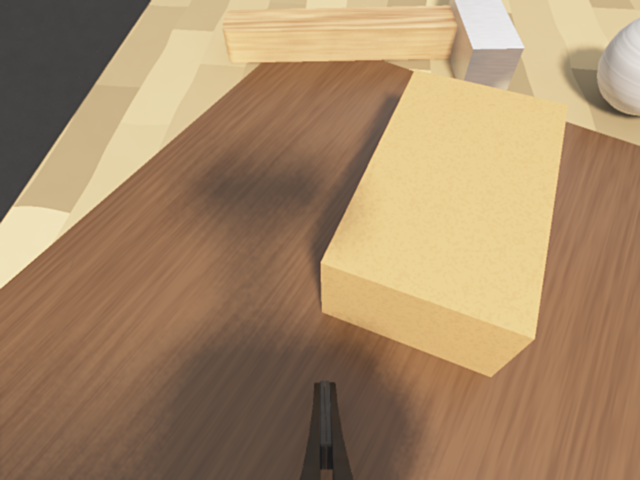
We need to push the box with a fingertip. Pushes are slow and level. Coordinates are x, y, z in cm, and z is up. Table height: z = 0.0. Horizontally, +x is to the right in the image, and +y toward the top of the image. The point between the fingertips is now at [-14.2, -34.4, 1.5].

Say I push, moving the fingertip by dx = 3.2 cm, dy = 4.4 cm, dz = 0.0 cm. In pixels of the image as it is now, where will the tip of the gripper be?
[397, 286]

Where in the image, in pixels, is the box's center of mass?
[448, 205]

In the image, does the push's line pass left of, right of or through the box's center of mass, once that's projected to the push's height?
Through it

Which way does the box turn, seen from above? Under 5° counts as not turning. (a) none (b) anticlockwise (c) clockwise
a

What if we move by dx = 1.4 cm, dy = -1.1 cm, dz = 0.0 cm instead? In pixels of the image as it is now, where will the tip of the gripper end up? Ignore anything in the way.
[364, 421]

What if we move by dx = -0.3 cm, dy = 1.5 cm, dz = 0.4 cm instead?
[316, 346]

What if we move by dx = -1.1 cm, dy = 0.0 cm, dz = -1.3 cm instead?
[298, 399]
